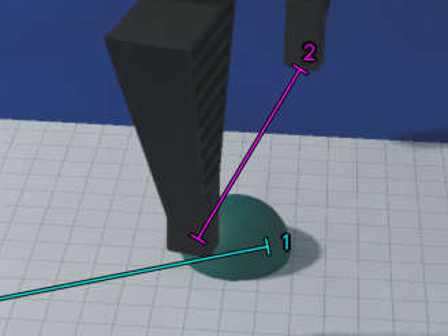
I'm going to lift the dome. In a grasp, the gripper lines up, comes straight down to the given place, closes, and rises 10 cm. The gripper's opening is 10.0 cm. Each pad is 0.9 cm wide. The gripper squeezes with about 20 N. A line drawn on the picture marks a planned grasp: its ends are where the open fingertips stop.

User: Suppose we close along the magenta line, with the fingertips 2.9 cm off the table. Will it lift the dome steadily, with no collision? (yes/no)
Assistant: no
